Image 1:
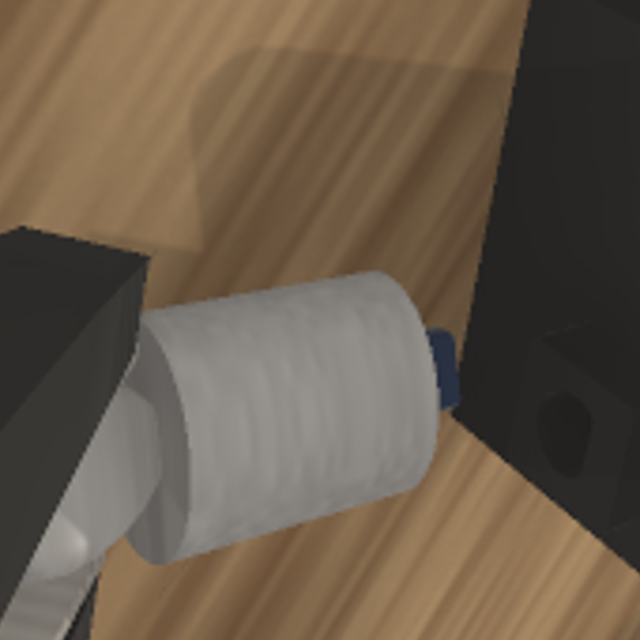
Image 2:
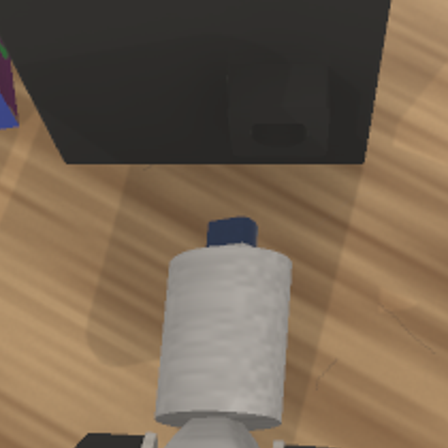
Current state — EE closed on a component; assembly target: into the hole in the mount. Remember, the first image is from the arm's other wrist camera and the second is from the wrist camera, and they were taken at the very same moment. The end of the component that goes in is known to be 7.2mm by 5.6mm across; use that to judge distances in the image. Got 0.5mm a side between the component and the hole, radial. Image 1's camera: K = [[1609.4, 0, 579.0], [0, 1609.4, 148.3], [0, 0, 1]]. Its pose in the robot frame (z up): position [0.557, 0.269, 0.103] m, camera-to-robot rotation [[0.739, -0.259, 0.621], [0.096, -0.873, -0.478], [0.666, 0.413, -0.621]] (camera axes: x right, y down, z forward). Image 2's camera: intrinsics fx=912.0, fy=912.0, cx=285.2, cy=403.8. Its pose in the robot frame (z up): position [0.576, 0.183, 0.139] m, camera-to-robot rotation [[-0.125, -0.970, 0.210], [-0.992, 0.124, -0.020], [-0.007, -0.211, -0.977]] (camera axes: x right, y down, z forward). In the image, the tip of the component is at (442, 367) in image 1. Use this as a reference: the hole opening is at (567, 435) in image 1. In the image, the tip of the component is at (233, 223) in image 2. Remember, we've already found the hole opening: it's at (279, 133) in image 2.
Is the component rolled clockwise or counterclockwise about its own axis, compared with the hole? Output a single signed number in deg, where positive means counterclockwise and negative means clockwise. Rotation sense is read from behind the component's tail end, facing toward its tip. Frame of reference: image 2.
+27.5
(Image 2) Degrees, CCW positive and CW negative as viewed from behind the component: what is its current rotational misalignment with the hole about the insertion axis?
27.5°
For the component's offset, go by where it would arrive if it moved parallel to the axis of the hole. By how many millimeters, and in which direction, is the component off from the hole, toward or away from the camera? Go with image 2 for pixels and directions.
6 mm away from the camera
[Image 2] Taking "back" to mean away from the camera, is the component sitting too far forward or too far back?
too far back
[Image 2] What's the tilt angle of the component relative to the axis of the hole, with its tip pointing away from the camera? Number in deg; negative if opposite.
-0.3
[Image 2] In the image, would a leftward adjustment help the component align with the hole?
No
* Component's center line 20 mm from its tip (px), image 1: (244, 415)
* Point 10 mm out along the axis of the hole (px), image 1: (482, 466)
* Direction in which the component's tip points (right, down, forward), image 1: [0.71, -0.09, 0.70]
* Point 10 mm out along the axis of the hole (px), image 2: (278, 199)
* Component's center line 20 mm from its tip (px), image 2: (222, 358)
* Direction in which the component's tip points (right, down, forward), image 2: [0.06, -0.98, 0.21]
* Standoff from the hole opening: 11 mm
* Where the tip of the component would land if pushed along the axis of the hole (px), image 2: (234, 154)
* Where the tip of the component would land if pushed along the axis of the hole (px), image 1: (536, 339)
